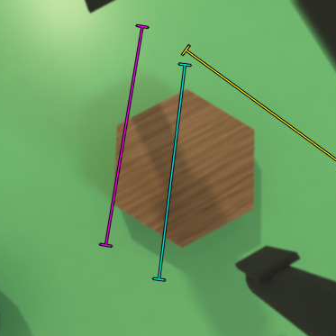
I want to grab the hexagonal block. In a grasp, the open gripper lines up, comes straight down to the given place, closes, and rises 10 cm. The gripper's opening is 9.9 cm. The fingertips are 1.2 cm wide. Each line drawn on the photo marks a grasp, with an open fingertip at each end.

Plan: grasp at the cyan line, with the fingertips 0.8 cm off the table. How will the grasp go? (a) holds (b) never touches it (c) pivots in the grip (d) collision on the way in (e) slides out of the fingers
a
